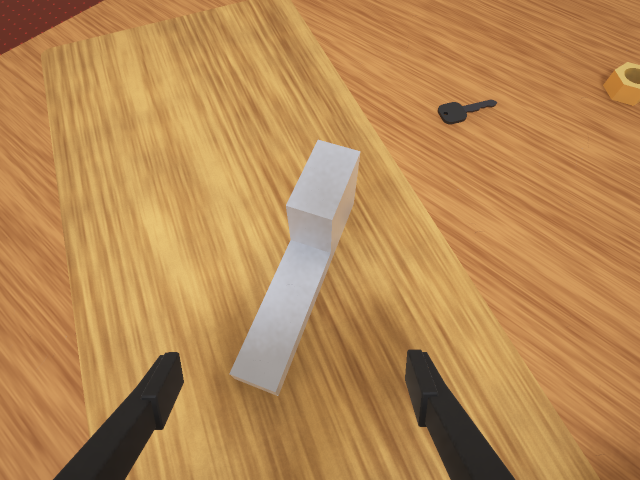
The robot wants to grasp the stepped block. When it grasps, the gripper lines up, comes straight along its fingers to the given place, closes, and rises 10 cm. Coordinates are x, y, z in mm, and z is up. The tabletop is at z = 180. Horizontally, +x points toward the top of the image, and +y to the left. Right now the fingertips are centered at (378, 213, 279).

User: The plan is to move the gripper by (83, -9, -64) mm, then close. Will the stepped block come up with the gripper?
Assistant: No
